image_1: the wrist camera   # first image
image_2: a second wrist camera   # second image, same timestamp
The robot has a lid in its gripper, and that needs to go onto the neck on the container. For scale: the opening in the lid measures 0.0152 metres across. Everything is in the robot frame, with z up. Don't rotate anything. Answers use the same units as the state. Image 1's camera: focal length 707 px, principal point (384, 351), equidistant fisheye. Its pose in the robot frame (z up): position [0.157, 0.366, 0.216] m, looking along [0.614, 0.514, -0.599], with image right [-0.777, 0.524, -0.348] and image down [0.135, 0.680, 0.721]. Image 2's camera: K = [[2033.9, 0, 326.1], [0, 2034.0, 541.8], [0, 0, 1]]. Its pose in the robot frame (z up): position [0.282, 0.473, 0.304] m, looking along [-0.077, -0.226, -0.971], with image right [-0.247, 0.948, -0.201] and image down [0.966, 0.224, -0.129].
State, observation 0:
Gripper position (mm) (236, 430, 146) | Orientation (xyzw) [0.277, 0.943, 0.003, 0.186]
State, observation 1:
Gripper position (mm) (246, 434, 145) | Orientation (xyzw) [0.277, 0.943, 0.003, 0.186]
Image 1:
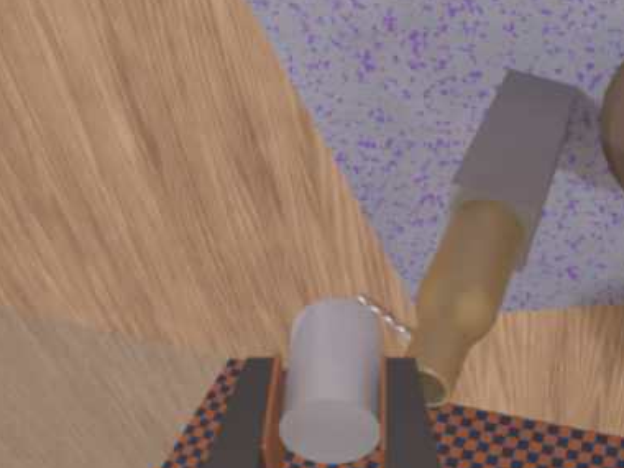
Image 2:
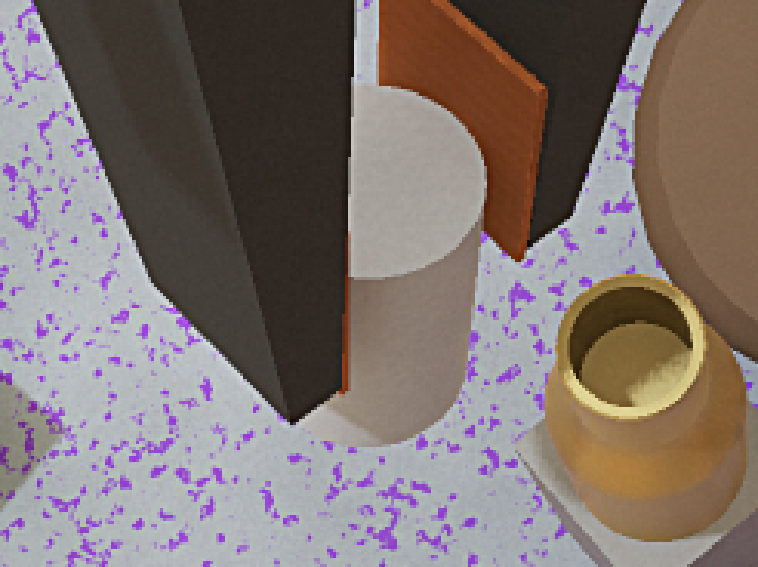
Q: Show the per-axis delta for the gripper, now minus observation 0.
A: (10, 4, -1)

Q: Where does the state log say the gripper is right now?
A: (246, 434, 145)

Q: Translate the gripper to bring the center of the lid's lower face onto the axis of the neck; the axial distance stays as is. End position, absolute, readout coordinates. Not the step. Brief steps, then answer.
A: Now at (246, 434, 145)
Move by (-7, 22, 0)
x: 246 - 7 = 239
y: 434 + 22 = 456
z: 145 + 0 = 145
Final answer: (239, 456, 145)

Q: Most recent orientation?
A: [0.277, 0.943, 0.003, 0.186]
